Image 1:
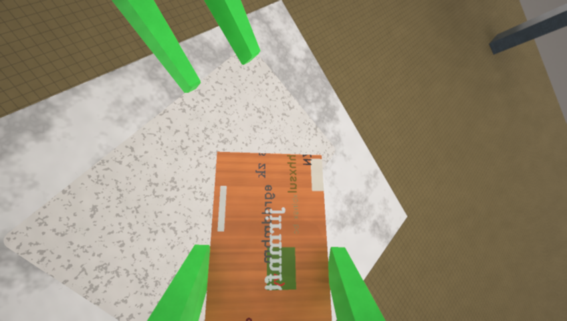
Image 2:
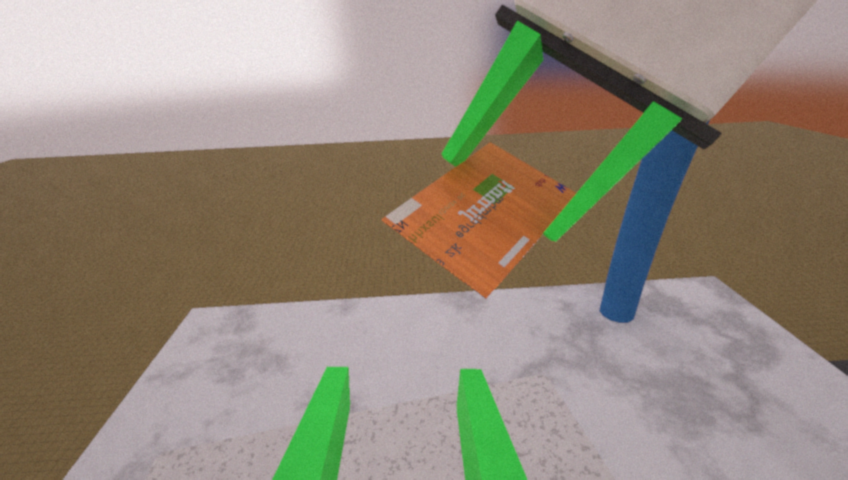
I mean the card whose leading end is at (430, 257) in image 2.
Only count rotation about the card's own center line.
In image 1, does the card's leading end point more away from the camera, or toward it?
Away
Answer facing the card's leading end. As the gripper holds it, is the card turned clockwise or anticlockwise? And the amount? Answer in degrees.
5° anticlockwise
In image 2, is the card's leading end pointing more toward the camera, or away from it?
Toward
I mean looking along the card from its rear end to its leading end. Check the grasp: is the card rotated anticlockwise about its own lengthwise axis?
No
